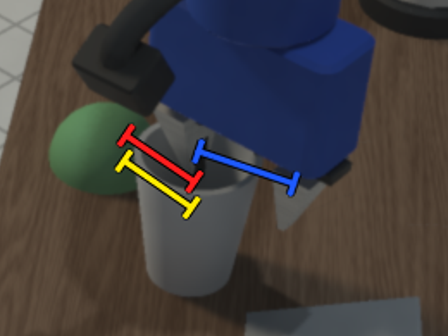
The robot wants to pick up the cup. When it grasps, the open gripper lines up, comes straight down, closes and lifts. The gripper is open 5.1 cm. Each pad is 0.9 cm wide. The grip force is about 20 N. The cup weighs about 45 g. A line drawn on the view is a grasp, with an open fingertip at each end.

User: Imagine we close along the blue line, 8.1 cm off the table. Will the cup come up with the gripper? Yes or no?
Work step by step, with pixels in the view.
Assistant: Open fingertips: [198, 151] and [293, 183]
Way in: clear.
Between the pads: nothing. They close 0.3 cm short of it.
Answer: No
